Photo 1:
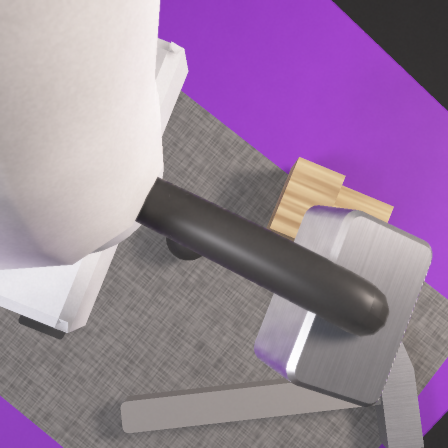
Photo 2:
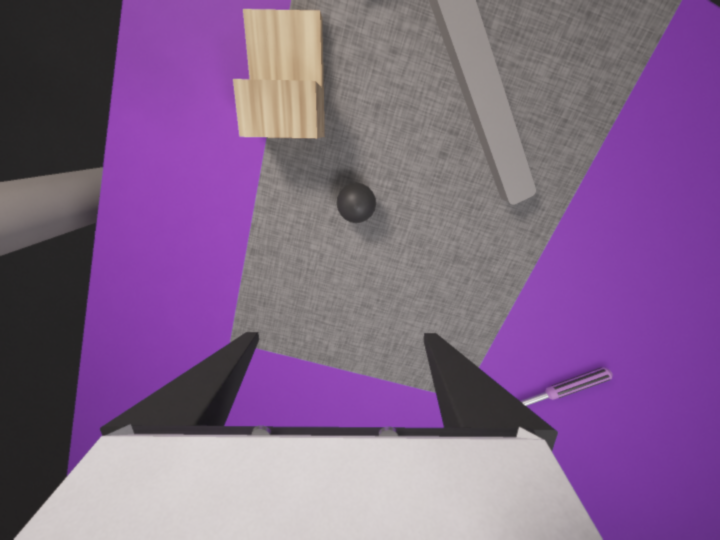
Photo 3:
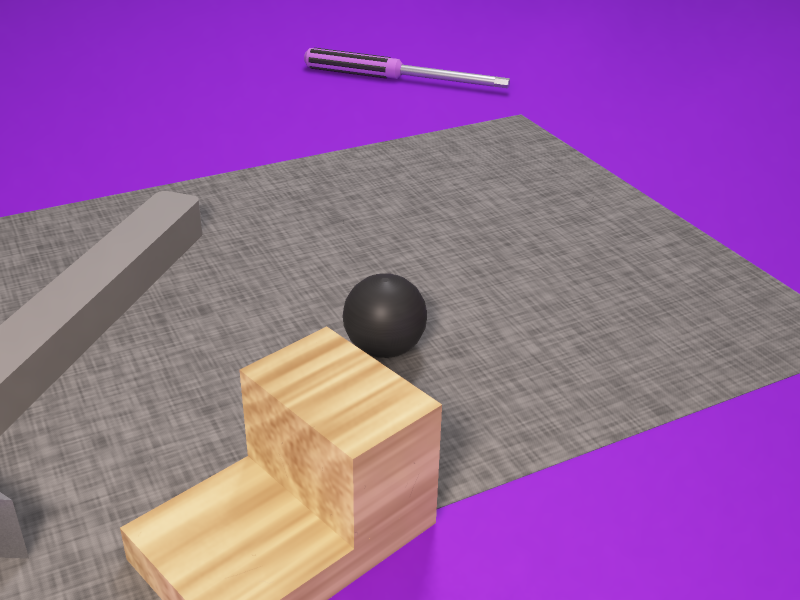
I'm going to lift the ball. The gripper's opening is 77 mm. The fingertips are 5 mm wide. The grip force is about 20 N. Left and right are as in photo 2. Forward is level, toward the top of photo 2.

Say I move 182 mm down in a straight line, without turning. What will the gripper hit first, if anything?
Nothing
